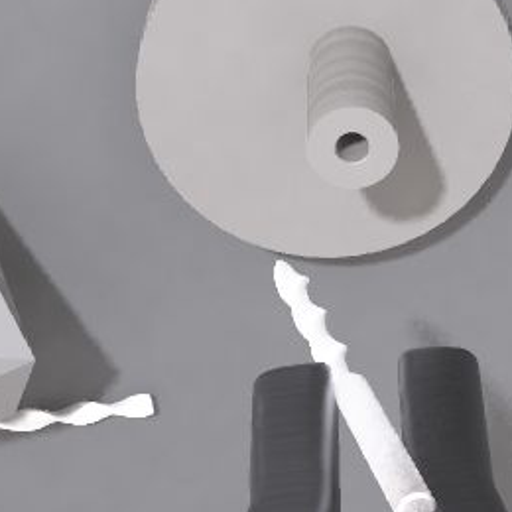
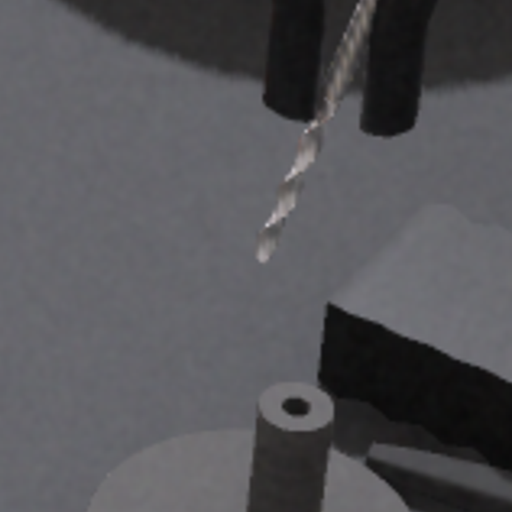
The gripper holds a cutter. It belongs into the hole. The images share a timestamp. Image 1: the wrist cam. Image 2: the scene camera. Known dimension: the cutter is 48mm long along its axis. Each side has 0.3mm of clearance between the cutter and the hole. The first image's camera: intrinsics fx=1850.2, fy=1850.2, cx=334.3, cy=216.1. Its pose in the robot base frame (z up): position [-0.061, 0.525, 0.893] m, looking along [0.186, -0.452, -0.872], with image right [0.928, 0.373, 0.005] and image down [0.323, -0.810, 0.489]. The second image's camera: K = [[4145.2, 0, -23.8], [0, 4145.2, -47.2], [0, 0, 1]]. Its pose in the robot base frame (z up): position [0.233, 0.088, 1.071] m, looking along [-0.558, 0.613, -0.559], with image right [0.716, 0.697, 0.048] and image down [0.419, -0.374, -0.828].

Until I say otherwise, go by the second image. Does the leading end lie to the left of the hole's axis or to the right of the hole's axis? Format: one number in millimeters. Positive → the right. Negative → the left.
-7.0
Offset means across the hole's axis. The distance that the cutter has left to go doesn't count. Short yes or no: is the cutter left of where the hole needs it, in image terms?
Yes
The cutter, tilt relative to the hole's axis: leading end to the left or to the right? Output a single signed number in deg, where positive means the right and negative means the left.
-15
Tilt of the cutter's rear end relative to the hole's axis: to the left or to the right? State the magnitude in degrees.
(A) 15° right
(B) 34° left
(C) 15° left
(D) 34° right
A
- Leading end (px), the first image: (286, 272)
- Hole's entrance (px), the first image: (352, 148)
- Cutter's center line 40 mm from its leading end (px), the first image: (390, 461)
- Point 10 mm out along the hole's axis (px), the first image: (353, 191)
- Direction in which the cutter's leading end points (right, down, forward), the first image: [-0.23, -0.36, 0.91]
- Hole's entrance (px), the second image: (296, 406)
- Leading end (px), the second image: (260, 255)
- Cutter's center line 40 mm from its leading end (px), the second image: (367, 13)
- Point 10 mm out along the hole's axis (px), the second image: (303, 349)
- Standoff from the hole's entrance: 24.5 mm
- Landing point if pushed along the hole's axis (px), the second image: (244, 398)
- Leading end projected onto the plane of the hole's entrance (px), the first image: (290, 159)
